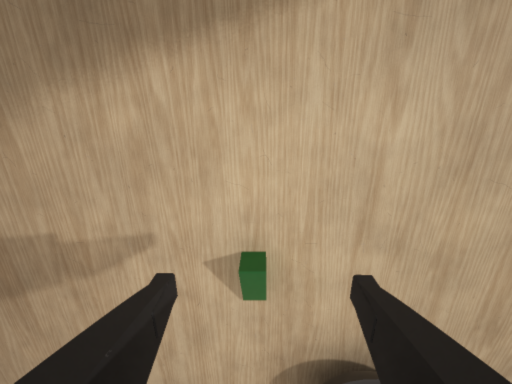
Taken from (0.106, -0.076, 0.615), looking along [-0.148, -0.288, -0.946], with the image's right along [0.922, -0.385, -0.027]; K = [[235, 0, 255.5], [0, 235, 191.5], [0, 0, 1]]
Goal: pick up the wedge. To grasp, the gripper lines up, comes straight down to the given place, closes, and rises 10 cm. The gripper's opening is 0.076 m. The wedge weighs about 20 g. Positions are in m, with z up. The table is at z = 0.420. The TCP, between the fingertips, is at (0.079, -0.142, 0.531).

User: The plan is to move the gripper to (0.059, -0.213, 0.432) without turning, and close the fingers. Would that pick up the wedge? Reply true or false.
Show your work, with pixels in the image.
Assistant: Open fingertips: (231, 274) and (312, 275)
Their height above the table: 0.012 m
Way in: clear.
The fingers overlap it by 0.013 m from their tips.
Width at the pads: 0.023 m
Once gripped, the pads press on it head-on.
Weight: about 20 g
Center of mass: (253, 276), 0.003 m horizontally from the middle of where it's gripped
The pads can hold that.
Answer: true

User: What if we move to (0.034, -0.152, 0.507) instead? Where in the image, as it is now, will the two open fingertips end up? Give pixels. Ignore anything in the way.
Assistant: (131, 292) and (263, 293)

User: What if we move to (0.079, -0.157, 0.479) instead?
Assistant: (214, 247) and (329, 248)

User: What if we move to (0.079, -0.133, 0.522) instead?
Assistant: (173, 255) and (338, 256)

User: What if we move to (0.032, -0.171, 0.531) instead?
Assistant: (123, 354) and (273, 357)
